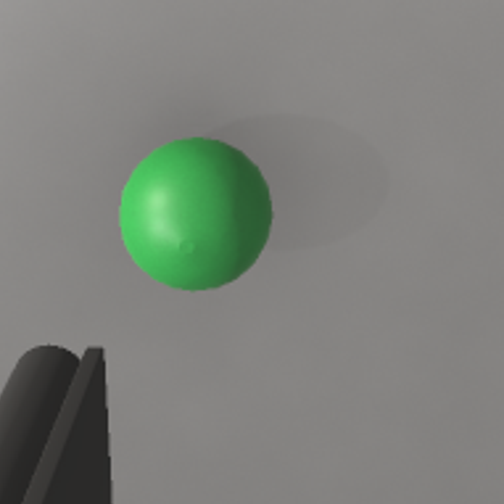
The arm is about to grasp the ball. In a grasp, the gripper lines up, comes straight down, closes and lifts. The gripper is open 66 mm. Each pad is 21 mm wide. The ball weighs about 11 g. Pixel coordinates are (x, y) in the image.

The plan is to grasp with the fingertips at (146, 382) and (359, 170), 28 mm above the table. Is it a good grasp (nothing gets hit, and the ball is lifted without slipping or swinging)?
No
